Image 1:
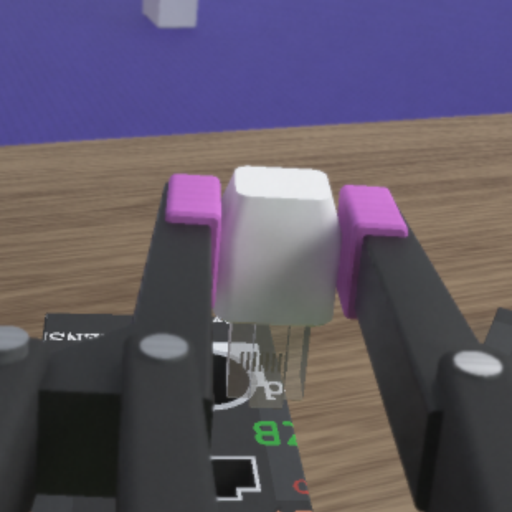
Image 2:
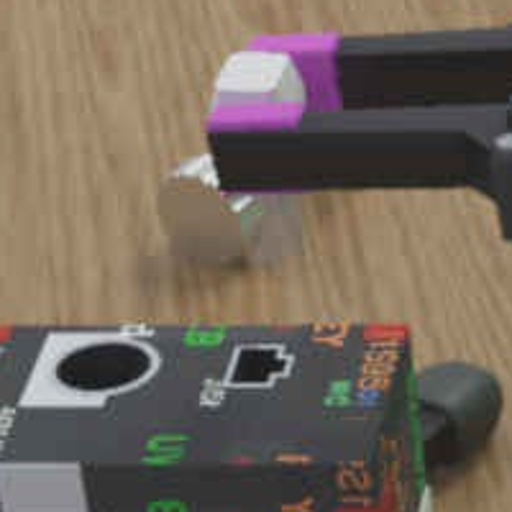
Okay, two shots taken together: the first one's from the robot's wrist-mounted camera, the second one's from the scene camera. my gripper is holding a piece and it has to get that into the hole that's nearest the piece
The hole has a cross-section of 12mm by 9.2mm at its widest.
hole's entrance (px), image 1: (217, 473)
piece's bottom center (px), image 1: (263, 386)
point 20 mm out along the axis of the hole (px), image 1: (228, 371)
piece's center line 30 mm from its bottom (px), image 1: (279, 211)
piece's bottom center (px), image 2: (276, 248)
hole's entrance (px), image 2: (254, 366)
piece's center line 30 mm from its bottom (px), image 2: (255, 95)
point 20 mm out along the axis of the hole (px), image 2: (240, 267)
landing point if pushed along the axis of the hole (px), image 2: (289, 351)
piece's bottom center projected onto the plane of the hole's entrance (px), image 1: (251, 496)

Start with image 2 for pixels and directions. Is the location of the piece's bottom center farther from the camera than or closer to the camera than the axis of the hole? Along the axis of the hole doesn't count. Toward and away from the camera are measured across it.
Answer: farther

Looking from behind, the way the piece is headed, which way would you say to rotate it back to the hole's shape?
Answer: Counterclockwise.

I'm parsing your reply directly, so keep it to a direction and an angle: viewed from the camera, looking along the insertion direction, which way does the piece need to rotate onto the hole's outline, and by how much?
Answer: counterclockwise 4.5°

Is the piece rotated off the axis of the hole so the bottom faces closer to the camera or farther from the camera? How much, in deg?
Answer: farther, 1.1 deg
